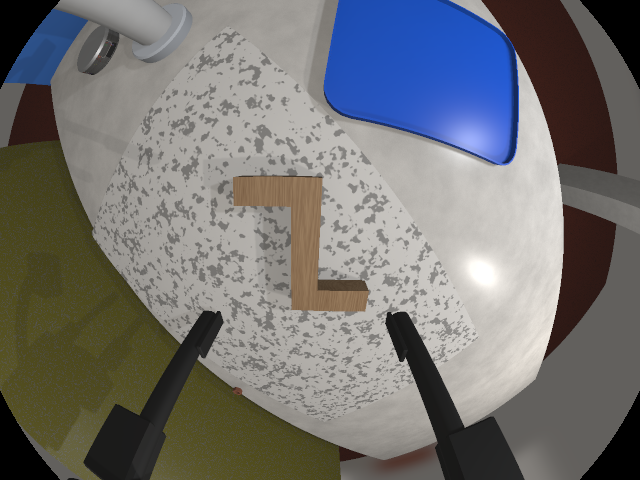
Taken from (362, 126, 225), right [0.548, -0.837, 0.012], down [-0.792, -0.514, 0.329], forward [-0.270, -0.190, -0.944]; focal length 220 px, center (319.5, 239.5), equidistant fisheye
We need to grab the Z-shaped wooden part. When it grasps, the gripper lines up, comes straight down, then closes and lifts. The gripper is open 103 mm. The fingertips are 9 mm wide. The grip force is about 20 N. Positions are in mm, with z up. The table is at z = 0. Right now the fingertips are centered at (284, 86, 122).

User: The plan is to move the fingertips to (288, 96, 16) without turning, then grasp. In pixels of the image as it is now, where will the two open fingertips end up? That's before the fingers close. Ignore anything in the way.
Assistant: (253, 245) and (353, 244)

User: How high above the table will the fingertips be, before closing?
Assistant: 16 mm

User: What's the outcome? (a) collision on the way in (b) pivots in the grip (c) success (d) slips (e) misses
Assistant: c
